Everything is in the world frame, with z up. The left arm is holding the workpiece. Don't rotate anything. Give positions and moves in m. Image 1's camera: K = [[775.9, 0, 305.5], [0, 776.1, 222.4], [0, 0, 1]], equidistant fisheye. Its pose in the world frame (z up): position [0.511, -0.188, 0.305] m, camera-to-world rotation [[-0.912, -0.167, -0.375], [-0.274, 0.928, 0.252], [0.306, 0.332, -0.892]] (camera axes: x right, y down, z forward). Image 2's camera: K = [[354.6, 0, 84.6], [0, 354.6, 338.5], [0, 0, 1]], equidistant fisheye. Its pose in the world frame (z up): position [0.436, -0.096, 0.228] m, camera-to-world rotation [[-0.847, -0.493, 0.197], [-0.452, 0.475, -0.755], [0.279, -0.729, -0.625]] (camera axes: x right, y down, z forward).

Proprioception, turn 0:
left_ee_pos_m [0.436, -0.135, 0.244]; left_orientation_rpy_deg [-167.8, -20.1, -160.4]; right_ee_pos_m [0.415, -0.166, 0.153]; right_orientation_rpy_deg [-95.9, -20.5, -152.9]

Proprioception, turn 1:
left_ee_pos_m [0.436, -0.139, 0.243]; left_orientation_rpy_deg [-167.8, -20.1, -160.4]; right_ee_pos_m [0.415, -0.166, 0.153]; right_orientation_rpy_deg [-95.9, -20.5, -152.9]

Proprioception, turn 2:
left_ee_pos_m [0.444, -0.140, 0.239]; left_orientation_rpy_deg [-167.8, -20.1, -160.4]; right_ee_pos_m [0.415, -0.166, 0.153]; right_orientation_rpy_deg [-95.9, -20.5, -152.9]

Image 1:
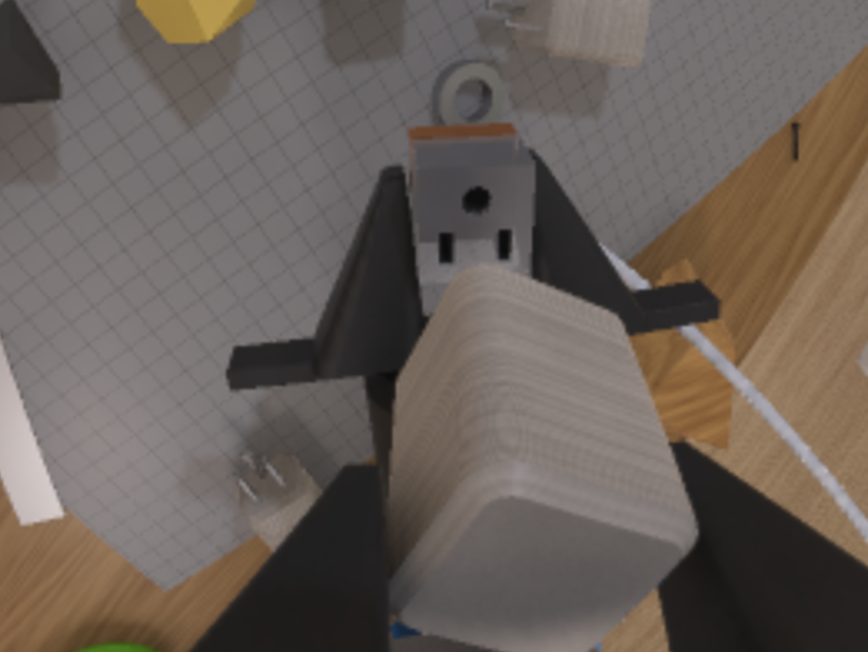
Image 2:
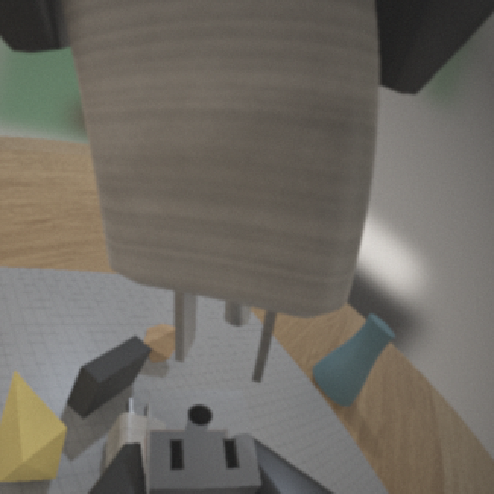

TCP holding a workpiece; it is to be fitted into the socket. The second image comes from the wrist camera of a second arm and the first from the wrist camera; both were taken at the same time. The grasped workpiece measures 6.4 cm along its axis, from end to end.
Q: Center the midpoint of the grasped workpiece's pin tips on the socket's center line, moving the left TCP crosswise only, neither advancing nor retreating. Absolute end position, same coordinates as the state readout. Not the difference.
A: [0.444, -0.140, 0.239]
